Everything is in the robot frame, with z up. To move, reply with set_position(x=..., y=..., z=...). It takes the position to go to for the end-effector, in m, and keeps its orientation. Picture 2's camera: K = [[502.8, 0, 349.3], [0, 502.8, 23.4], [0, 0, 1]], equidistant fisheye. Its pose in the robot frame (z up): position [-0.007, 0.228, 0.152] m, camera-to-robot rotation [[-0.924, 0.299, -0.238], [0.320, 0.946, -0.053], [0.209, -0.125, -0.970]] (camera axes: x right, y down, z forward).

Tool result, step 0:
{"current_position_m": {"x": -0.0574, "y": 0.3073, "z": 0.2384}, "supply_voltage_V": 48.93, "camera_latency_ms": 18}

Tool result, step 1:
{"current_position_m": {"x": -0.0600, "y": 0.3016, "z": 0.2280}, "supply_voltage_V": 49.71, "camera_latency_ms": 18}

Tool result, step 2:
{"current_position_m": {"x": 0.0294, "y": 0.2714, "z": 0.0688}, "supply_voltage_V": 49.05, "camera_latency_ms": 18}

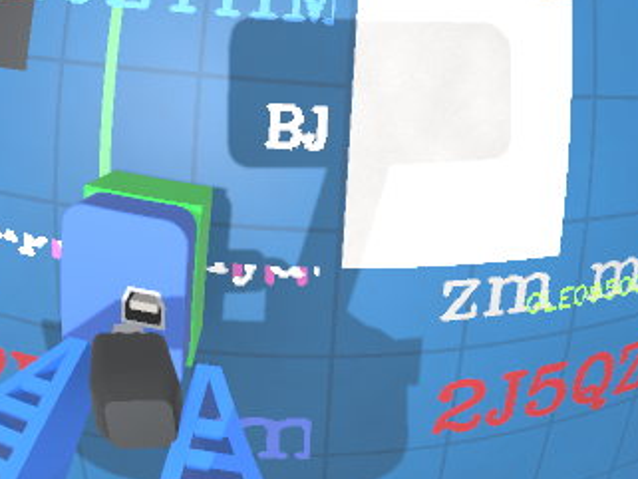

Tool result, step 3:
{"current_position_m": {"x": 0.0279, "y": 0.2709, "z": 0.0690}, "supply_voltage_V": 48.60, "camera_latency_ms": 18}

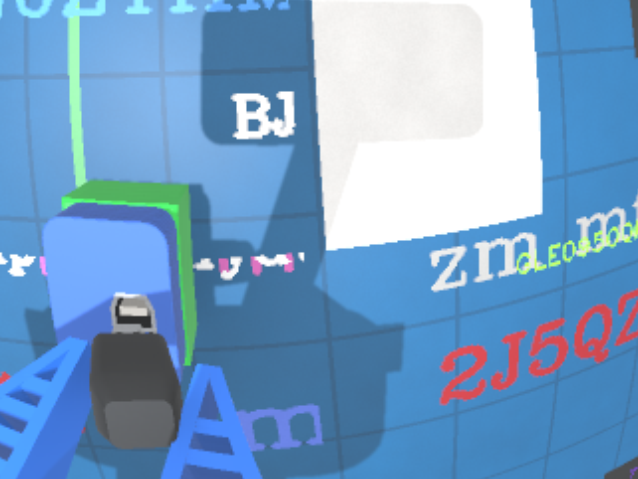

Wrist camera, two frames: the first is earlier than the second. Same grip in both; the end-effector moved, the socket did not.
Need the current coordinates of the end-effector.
{"x": 0.0279, "y": 0.2709, "z": 0.0690}
